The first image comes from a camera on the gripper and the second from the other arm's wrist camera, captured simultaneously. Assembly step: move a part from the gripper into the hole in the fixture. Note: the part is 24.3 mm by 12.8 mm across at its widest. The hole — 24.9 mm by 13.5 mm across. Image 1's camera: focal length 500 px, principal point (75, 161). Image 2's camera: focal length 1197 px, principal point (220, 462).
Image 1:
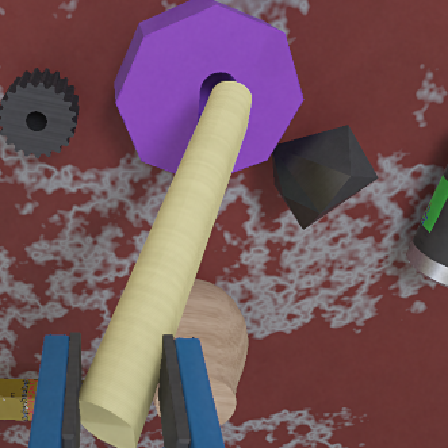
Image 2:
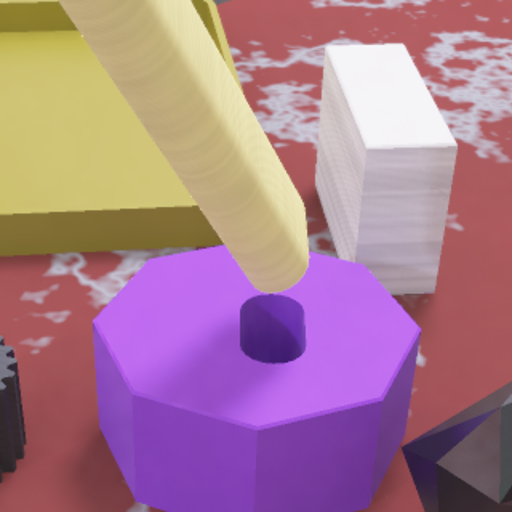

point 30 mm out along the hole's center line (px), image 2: (279, 196)
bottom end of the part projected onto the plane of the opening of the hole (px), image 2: (272, 316)
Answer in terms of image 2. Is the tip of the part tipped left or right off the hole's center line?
right
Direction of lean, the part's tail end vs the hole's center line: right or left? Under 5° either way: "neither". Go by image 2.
left
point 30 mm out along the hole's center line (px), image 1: (237, 135)
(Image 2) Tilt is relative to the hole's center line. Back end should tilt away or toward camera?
away
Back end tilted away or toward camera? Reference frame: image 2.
toward
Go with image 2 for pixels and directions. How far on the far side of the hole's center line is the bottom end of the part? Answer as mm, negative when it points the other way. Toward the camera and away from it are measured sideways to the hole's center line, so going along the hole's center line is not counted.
+4.0
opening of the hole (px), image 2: (272, 327)
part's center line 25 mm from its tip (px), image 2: (228, 163)
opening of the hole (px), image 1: (217, 105)
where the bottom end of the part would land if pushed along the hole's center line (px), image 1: (218, 94)
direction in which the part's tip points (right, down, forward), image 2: [0.39, 0.41, 0.82]
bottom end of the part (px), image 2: (276, 241)
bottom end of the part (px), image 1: (229, 110)
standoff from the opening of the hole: 17.8 mm
